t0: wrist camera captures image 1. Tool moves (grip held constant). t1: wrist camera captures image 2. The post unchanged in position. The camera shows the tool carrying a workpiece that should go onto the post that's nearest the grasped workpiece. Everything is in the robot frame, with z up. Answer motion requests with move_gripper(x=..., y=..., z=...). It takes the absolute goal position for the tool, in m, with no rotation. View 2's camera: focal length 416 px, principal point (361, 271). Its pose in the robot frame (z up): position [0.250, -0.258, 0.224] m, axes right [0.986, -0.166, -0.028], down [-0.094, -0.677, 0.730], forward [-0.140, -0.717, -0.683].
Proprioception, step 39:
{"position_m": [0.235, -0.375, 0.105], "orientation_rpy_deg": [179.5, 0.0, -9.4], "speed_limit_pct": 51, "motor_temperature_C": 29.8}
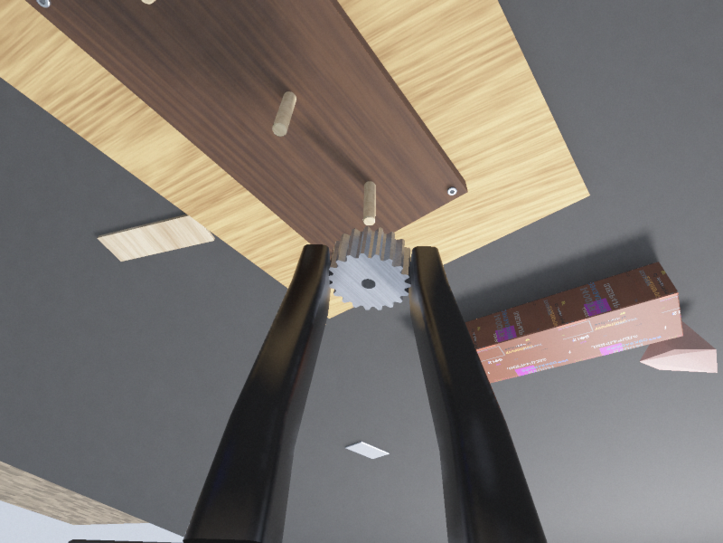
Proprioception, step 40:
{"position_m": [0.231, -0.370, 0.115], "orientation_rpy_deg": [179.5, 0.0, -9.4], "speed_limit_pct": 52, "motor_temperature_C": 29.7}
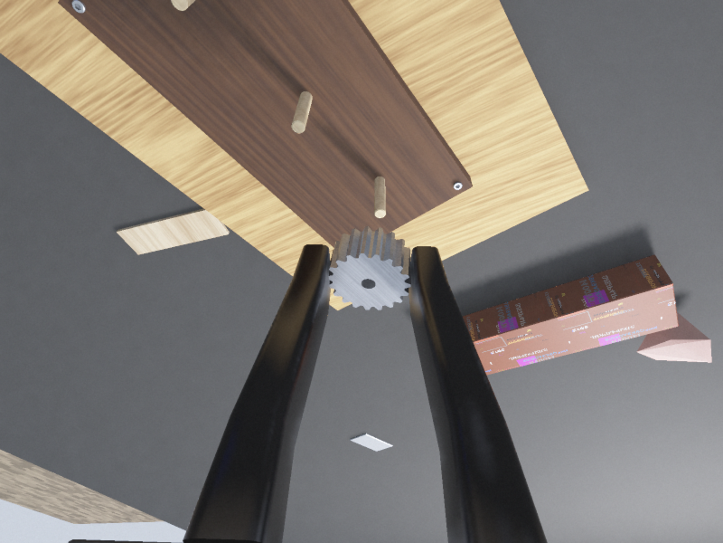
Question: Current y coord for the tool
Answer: -0.370

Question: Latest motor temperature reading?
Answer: 29.7 C

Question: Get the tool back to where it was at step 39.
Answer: move_gripper(x=0.235, y=-0.375, z=0.105)

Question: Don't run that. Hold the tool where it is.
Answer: move_gripper(x=0.231, y=-0.370, z=0.115)
